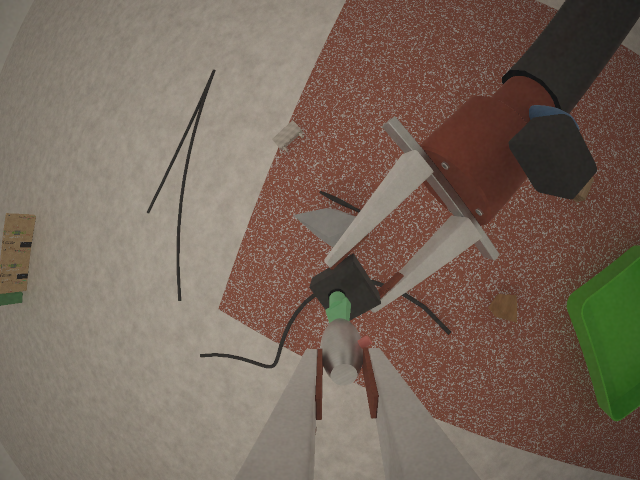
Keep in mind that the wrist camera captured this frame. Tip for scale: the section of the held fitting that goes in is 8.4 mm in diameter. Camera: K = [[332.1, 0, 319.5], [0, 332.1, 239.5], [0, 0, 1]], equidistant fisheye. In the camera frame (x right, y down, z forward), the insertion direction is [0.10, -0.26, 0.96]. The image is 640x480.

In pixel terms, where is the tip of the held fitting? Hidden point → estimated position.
(337,298)
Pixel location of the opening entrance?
(337,297)
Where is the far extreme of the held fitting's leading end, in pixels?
(336,306)
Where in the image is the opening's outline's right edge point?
(345,297)
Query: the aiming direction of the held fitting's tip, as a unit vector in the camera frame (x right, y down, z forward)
[0.02, -0.19, 0.98]
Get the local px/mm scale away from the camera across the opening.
1.7
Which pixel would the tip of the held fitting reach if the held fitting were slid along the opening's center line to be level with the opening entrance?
(338,290)
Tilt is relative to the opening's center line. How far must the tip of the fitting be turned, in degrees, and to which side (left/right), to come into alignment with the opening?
4 degrees, right
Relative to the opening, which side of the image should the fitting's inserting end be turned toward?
Right
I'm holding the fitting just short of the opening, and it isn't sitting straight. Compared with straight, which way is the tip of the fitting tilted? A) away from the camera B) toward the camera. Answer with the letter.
A
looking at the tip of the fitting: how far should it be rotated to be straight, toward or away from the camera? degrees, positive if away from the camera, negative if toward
-5°
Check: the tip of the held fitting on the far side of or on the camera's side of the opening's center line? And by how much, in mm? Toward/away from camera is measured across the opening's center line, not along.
3.7 mm to the camera's side
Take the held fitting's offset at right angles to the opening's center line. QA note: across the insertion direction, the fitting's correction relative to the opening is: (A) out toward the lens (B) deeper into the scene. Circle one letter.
B
